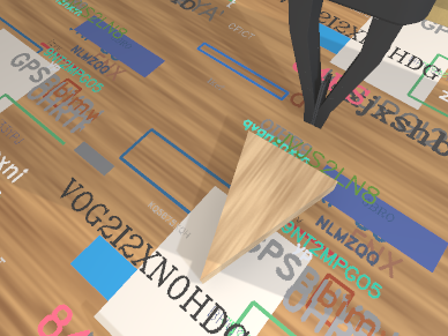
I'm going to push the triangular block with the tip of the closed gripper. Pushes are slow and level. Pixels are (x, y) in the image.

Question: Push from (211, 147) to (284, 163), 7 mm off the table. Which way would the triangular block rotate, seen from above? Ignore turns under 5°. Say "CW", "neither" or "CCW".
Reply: CW
